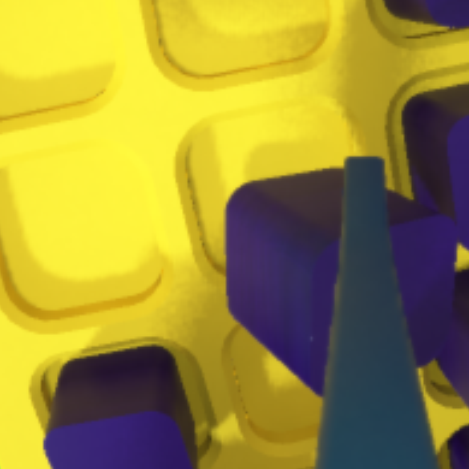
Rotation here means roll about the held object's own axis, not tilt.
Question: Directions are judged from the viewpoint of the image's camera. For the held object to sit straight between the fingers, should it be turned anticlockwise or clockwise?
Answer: Anticlockwise
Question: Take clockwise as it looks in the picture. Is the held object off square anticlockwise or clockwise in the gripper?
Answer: Clockwise
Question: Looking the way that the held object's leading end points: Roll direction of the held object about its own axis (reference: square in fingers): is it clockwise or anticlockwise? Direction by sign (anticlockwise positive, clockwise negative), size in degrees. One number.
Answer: -6
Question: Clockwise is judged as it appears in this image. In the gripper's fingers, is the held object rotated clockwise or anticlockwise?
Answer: Clockwise
